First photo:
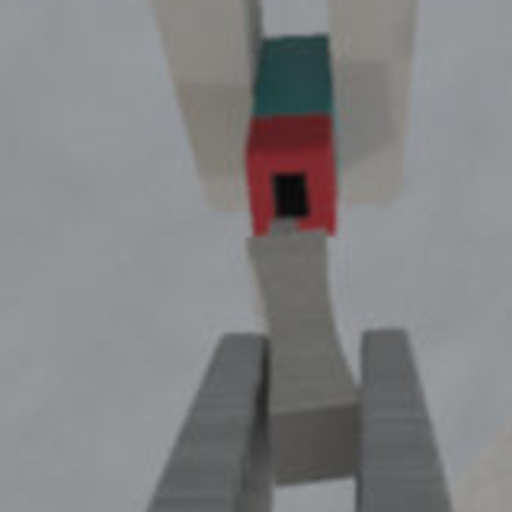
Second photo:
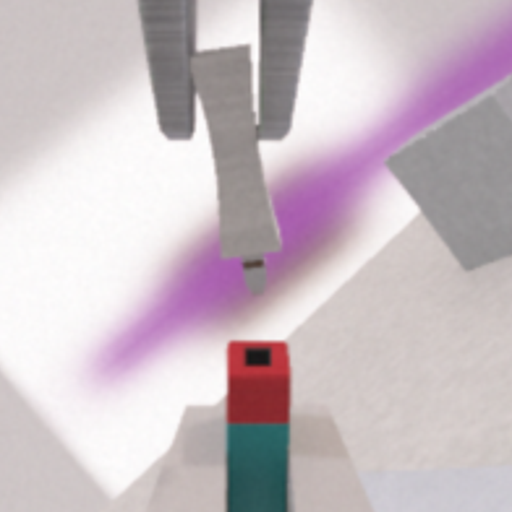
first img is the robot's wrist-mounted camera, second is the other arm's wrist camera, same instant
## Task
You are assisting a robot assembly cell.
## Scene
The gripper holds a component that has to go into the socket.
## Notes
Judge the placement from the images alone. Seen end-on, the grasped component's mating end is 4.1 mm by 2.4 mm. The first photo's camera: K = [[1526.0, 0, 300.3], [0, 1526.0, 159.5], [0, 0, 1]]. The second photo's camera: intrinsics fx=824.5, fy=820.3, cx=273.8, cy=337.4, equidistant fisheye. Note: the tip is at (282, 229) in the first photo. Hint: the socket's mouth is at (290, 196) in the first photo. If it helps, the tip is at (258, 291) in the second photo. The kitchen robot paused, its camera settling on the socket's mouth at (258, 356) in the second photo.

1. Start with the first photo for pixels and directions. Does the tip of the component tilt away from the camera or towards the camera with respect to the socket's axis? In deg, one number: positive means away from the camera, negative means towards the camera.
+1
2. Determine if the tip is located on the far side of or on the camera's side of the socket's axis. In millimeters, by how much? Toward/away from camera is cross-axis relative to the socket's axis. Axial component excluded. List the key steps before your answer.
The first photo: tip at (282, 229), socket at (290, 196)
The second photo: tip at (258, 291), socket at (258, 356)
Let g be the gap along the axis, d the offset away from the first photo's camera, and s the offset to the right in the first photo
s ≈ -0.4 mm
In the first photo it looks 2.8 mm out along the axis: 0.52 g + 0.85 d = 2.8
In the second photo it looks 7.4 mm out along the axis: 0.88 g + 0.46 d + 0.07 s = 7.4
Solving: g = 9.9 mm, d = -2.7 mm
So: 2.7 mm to the camera's side
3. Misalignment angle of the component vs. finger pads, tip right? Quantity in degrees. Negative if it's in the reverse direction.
-9
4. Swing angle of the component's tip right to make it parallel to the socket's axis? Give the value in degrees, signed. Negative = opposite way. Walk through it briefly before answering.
Tip at (282, 229)
20 mm back along its center line: (308, 377)
If it were straight, that would be at (265, 378)
The difference has a component of 42.2 px right
At about 13.79 px/mm, that's 42.2 / 13.79 = 3.1 mm
Its back end leans asin(3.1 / 20) = 9° that way, so its tip points left
So: +9
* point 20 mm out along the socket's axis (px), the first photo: (276, 328)
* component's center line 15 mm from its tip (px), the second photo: (238, 164)
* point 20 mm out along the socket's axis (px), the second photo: (259, 198)
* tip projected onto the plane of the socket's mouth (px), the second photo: (257, 367)
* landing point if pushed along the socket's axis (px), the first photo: (289, 170)
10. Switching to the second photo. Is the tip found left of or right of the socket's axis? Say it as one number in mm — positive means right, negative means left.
0.0
